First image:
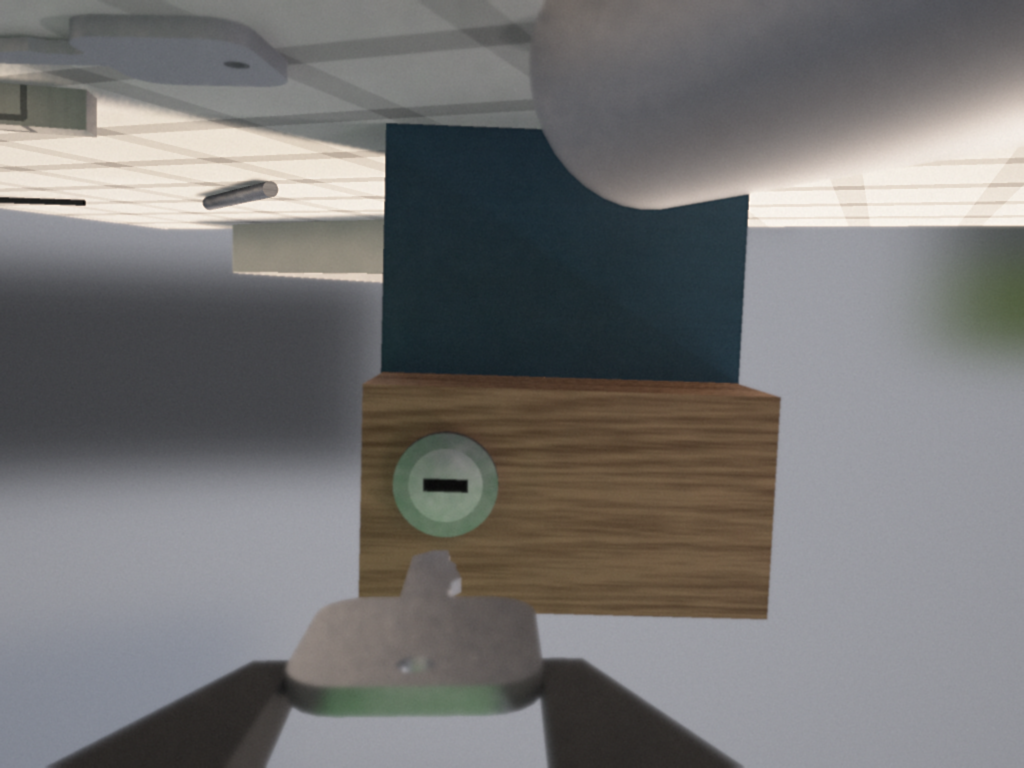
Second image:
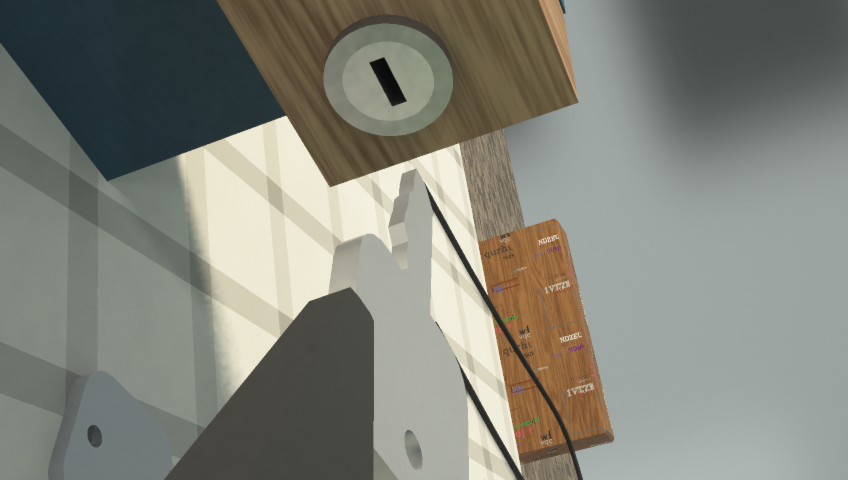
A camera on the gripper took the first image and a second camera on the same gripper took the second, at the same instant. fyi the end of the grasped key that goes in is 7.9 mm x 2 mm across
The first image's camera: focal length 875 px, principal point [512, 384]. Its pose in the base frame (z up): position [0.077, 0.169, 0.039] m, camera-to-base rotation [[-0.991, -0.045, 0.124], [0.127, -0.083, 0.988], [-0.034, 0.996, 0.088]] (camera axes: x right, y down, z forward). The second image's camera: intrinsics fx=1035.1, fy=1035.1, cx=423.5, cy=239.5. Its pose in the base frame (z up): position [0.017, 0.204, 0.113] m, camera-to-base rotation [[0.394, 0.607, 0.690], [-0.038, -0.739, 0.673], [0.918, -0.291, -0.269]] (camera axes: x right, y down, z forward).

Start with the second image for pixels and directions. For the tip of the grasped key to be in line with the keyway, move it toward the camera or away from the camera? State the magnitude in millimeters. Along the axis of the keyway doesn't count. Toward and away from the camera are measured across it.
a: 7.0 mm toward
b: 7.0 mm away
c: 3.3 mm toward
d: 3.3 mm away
d
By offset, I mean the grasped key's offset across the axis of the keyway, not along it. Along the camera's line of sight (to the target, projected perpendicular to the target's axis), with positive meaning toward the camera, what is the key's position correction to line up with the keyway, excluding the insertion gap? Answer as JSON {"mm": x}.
{"mm": -3.3}
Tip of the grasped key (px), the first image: [440, 556]
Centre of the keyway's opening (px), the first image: [445, 485]
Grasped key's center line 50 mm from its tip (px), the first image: [410, 701]
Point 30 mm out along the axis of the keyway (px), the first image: [435, 525]
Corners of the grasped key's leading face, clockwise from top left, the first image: [432, 550], [447, 550], [448, 563], [432, 563]
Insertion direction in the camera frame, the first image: [-0.02, -0.09, 1.00]
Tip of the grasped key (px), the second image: [413, 177]
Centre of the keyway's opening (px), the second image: [388, 82]
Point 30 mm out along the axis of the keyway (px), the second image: [377, 203]
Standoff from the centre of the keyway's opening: 28.3 mm
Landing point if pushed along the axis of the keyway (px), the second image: [418, 65]
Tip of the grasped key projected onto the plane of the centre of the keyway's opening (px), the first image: [449, 514]
